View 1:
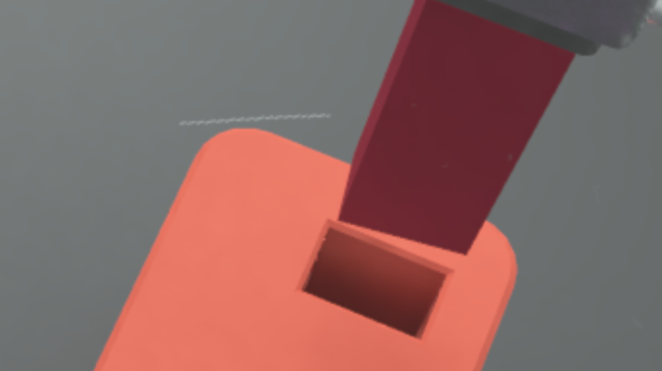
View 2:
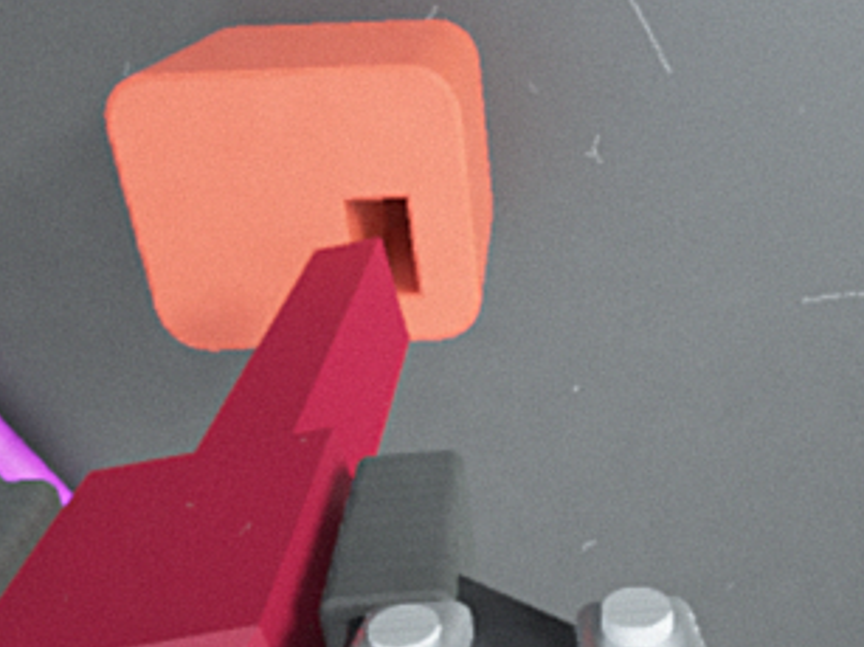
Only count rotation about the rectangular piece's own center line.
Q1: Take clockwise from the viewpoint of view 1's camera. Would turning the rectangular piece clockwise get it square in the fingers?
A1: Yes
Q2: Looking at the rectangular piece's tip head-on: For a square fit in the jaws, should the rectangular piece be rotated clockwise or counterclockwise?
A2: Counterclockwise
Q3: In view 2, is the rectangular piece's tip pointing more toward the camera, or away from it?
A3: Away
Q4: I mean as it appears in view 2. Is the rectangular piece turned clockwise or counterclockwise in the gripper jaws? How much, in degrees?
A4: Counterclockwise, 8°
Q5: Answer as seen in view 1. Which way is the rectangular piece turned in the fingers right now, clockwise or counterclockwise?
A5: Counterclockwise
